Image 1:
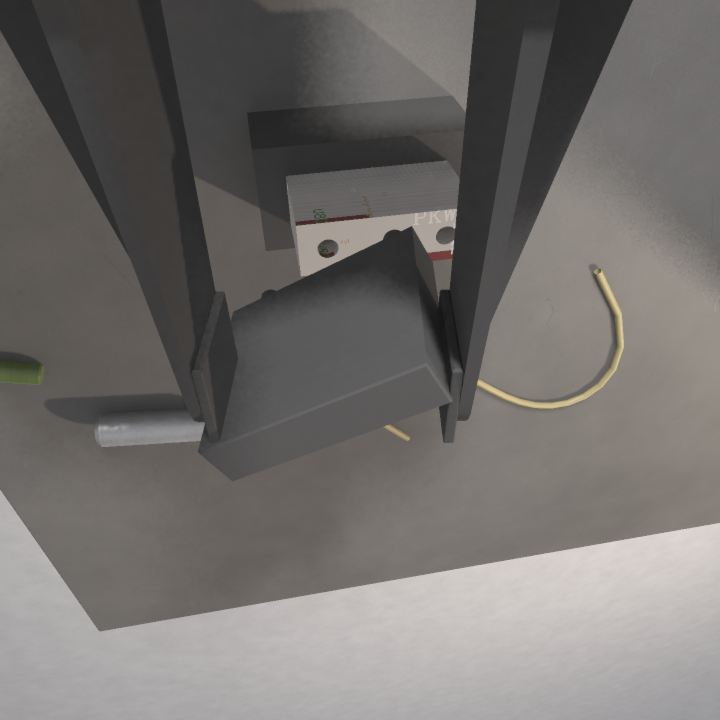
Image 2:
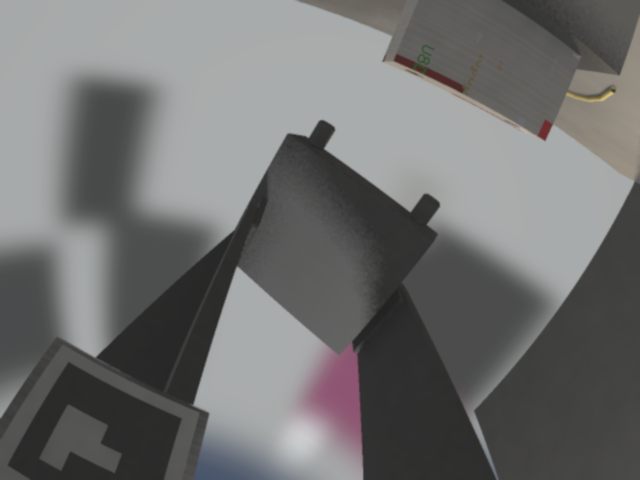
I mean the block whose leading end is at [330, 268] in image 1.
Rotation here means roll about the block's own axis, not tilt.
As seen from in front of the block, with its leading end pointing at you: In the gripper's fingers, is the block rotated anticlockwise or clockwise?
clockwise

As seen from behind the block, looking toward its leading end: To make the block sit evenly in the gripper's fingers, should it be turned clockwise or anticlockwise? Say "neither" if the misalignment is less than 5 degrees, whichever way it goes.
clockwise

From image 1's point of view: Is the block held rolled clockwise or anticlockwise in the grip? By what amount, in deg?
anticlockwise, 28.7 degrees

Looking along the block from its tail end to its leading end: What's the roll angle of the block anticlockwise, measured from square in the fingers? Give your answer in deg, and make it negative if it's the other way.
28.7

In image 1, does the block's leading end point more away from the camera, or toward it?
away
